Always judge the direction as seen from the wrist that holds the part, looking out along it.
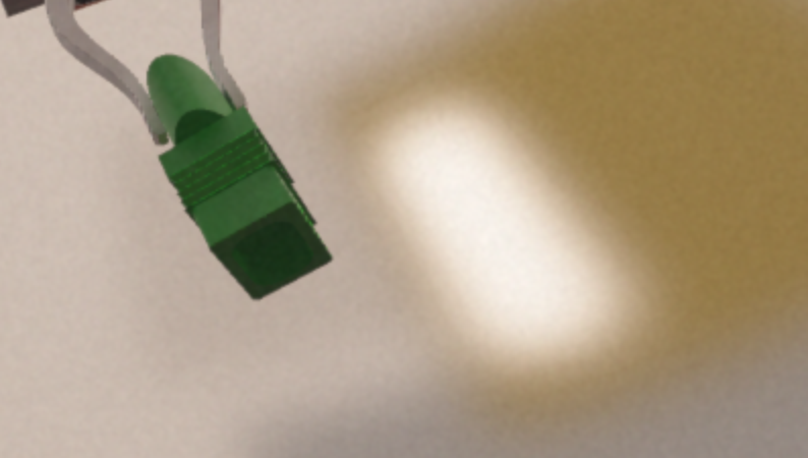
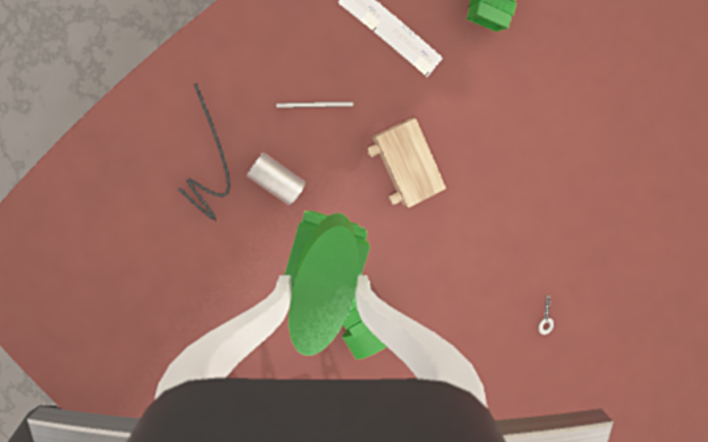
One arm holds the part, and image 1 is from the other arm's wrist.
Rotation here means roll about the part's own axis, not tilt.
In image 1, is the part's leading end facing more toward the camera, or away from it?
toward

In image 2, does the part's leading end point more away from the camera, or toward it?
away

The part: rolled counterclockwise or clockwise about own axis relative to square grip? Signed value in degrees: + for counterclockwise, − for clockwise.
-16

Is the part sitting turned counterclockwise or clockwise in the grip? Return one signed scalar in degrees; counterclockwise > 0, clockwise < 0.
-16
